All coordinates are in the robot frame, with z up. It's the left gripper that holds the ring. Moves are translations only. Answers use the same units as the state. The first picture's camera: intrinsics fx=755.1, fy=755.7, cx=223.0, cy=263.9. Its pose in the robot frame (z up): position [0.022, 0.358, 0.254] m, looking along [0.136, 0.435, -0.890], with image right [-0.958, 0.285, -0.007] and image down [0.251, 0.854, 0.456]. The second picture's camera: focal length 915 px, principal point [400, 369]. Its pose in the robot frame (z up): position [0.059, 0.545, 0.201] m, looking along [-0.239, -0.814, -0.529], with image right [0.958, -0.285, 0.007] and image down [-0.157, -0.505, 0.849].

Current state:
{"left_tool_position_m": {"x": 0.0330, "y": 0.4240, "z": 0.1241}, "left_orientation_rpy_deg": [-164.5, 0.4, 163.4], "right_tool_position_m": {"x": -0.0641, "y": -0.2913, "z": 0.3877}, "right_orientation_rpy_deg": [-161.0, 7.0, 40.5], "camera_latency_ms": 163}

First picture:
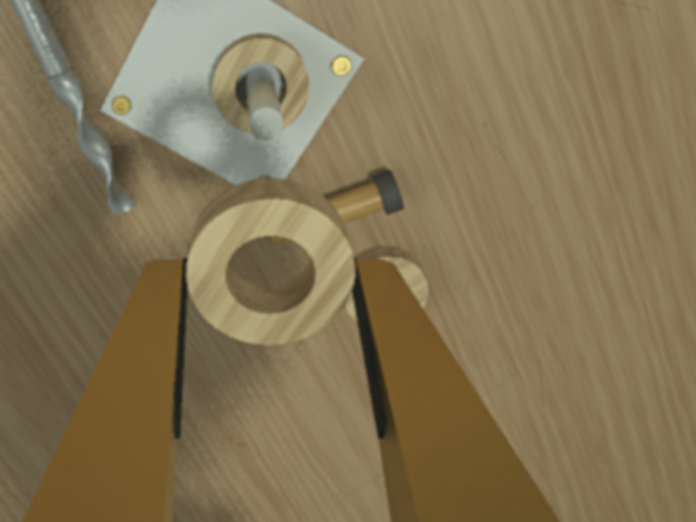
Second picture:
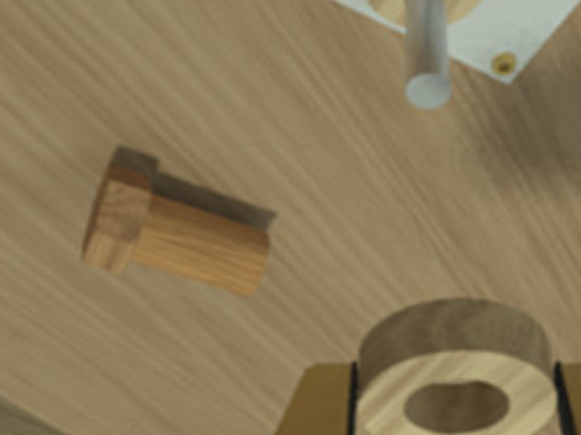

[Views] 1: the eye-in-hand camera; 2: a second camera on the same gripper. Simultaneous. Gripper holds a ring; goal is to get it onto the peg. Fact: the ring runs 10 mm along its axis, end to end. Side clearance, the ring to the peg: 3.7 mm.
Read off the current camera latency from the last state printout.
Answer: 163 ms
